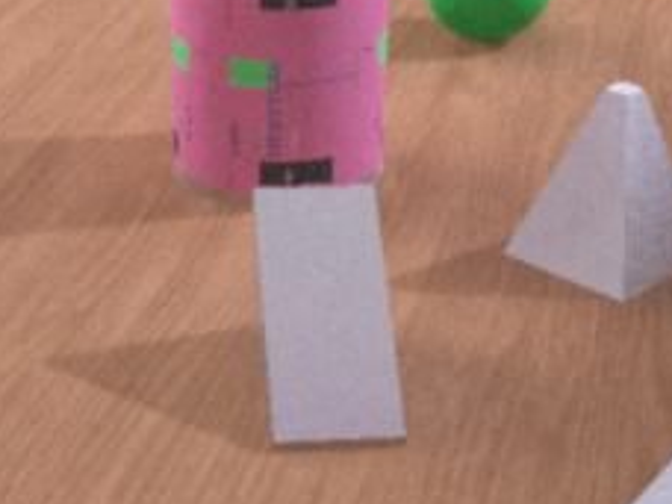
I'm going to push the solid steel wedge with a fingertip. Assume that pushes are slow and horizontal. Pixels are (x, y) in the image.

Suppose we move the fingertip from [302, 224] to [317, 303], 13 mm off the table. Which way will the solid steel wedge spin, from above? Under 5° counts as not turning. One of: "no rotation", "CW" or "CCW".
no rotation
